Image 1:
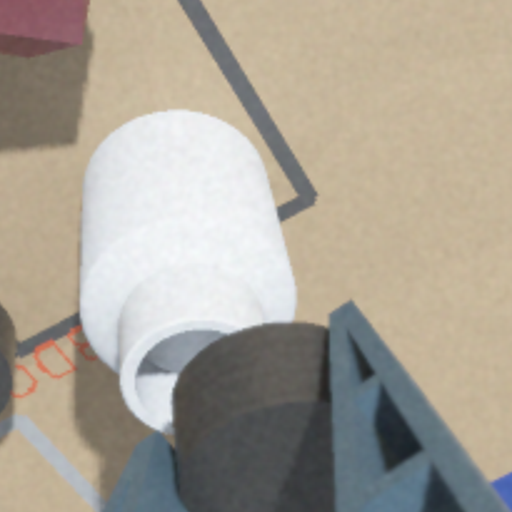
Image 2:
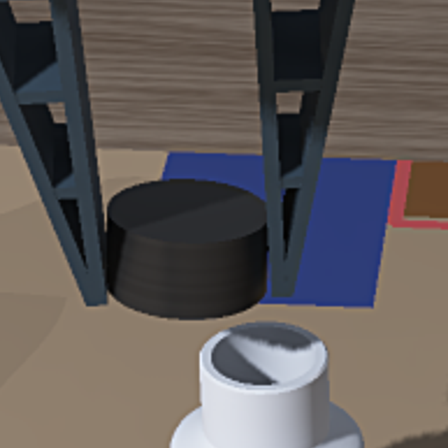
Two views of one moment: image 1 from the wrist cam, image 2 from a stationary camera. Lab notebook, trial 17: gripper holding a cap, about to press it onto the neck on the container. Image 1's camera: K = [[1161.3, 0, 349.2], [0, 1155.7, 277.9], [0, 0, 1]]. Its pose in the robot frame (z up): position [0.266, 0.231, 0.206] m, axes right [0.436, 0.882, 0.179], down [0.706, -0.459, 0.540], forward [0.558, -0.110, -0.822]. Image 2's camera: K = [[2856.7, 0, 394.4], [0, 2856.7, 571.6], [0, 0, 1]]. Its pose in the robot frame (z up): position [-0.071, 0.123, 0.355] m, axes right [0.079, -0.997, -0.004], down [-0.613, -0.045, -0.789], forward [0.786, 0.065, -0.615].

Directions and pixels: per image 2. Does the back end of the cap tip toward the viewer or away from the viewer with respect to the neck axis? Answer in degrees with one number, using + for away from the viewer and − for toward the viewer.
7.6
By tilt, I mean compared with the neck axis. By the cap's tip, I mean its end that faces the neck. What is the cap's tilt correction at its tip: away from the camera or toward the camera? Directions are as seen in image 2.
The tip needs 7.6° away from the camera.
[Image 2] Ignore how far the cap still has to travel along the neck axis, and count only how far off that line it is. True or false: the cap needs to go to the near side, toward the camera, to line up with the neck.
False
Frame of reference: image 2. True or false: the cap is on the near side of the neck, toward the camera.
True
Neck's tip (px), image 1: (198,380)
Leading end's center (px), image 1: (273,394)
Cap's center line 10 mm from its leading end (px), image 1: (284,447)
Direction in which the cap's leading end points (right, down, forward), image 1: [-0.19, -0.66, 0.73]
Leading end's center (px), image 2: (186,286)
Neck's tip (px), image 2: (263,355)
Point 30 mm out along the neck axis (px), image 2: (258,215)
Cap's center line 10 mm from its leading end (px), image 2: (188,235)
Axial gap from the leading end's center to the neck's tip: 0.017 m
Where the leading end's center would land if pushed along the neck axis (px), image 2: (191,363)
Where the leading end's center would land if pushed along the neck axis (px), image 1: (260,326)
